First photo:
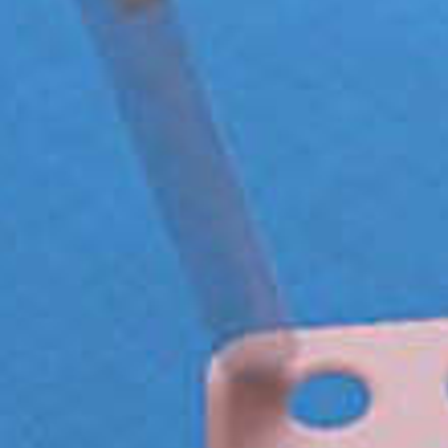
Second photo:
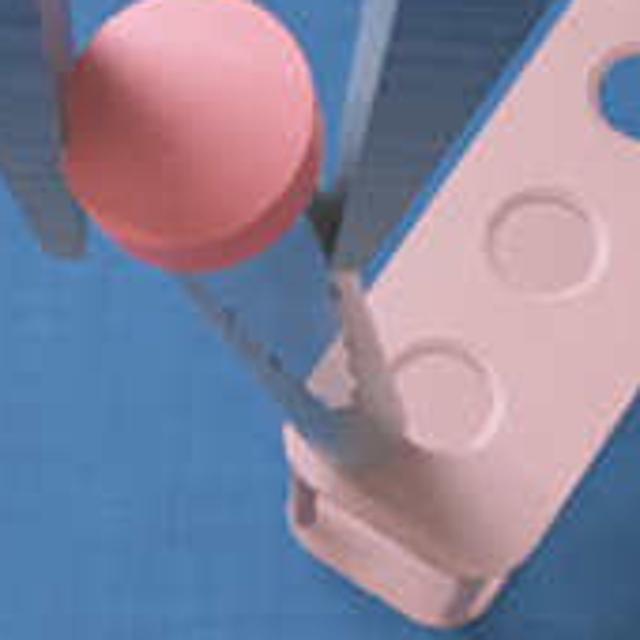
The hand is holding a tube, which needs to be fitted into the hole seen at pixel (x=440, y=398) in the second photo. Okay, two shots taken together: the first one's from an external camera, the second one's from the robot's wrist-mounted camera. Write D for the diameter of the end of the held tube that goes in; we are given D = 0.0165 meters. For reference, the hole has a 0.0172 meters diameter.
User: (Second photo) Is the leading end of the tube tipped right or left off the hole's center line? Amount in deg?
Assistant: right, 7 degrees
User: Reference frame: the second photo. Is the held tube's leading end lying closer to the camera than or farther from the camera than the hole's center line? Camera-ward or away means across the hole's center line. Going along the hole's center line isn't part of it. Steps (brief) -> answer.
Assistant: The second photo: leading end at (356, 425), hole at (440, 398)
The first photo: leading end at (261, 358), hole at (328, 397)
Let g be the gap along the axis, d the offset away from the second photo's camera, and s the offset to the right in the second photo
s ≈ -12.4 mm
In the second photo it looks -7.9 mm out along the axis: 0.34 g + 0.94 d + 0.08 s = -7.9
In the first photo it looks 9.3 mm out along the axis: 0.72 g + 0.21 d - 0.66 s = 9.3
Solving: g = 4.1 mm, d = -8.8 mm
Final answer: closer
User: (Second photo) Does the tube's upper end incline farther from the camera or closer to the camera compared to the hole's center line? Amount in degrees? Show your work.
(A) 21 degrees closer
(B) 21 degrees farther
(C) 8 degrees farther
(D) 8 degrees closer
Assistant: Leading end at (356, 425)
50 mm back along its center line: (308, 342)
If it were straight, that would be at (372, 298)
The difference has a component of 53.3 px closer to the camera
At about 7.76 px/mm, that's 53.3 / 7.76 = 6.9 mm
Its upper end leans asin(6.9 / 50) = 8° that way, so its leading end points farther from the camera
Final answer: D
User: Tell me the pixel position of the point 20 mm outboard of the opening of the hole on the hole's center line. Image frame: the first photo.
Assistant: (319, 323)
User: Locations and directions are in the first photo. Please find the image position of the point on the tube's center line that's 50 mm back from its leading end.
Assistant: (185, 159)
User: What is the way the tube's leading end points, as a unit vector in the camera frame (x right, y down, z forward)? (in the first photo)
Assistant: [0.17, 0.65, 0.74]
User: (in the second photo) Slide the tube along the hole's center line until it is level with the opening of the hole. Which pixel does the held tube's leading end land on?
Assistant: (355, 433)
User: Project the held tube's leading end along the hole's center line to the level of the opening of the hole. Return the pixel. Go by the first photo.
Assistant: (264, 373)
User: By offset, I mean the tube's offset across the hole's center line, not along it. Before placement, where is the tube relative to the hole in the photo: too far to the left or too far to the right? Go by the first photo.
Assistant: It's too far to the left.
